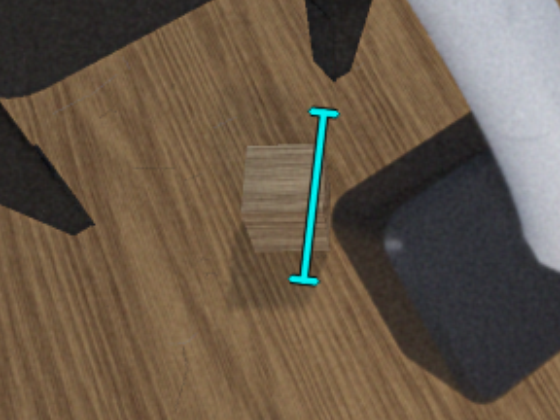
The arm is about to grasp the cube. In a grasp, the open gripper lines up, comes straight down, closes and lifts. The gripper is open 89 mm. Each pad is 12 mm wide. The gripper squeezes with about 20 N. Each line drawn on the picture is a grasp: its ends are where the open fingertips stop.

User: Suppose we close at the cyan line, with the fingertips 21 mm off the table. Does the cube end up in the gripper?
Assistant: Yes
